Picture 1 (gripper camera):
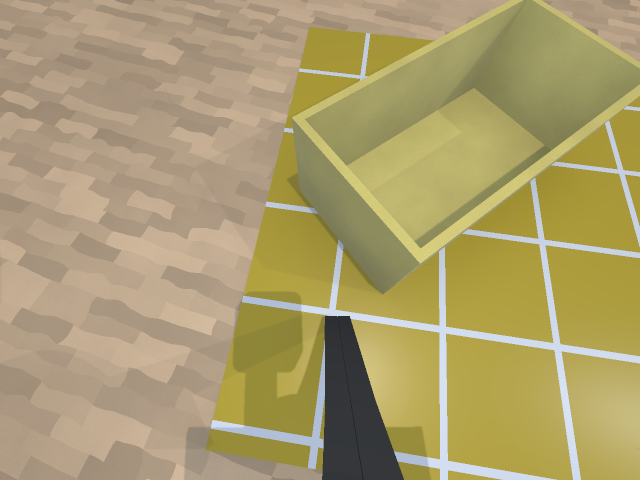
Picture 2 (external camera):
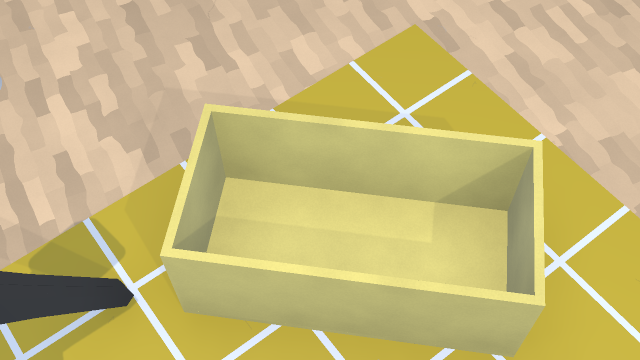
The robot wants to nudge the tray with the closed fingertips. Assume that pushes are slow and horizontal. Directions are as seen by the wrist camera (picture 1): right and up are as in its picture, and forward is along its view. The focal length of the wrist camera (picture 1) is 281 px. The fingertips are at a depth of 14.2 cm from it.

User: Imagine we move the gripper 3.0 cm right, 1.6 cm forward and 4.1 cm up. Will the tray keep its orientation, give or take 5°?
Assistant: Yes.
